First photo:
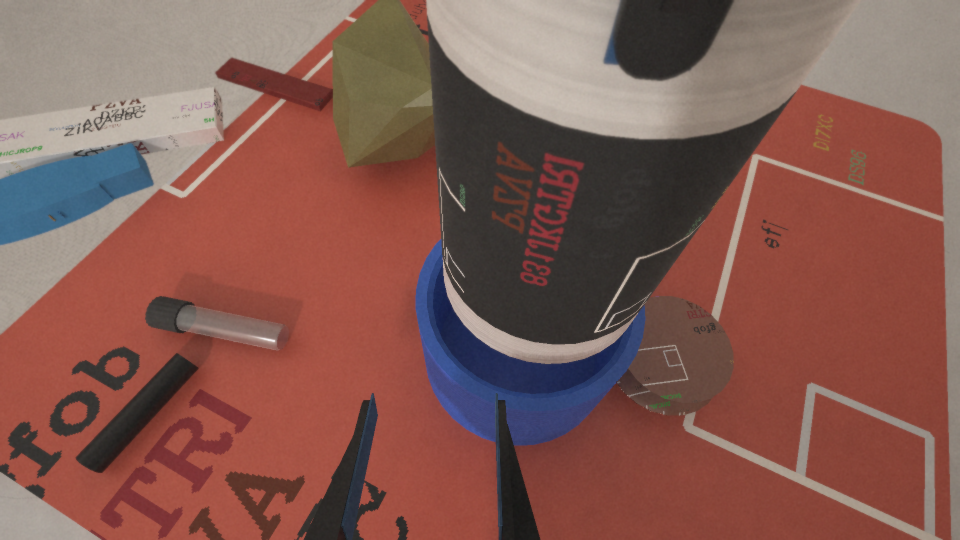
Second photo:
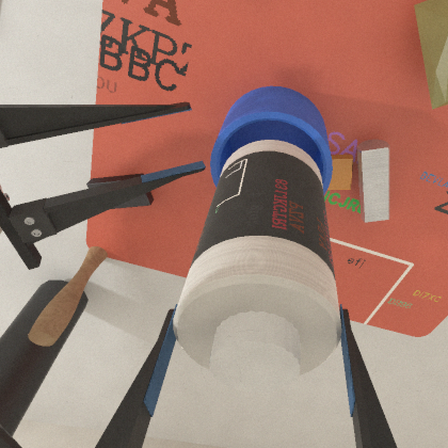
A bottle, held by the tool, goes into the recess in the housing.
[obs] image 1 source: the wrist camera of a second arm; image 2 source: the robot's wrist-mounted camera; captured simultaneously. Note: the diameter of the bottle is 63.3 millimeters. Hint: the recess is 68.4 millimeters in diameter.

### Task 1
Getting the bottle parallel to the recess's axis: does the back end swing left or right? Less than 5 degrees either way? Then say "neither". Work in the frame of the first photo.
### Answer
neither
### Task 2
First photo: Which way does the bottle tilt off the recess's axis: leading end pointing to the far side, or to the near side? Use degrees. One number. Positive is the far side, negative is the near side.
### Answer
0
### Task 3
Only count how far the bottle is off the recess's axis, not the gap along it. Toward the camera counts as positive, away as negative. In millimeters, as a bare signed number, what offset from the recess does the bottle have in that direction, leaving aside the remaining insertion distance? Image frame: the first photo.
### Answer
-1.0
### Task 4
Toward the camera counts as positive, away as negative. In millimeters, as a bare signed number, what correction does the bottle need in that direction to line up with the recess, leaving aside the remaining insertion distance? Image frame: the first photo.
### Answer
1.0
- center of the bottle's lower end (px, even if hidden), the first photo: (541, 272)
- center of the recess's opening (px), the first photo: (530, 295)
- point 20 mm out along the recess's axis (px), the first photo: (538, 266)
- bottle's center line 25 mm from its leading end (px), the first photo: (553, 227)
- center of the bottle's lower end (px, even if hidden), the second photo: (271, 185)
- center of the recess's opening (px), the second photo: (271, 171)
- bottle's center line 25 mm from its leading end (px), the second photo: (269, 208)
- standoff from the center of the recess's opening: 15.2 mm
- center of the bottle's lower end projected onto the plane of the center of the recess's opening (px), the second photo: (272, 173)
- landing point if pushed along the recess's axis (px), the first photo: (535, 294)
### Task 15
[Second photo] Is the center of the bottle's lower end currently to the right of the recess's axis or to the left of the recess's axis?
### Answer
right
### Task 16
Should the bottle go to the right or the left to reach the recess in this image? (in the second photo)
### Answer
The left
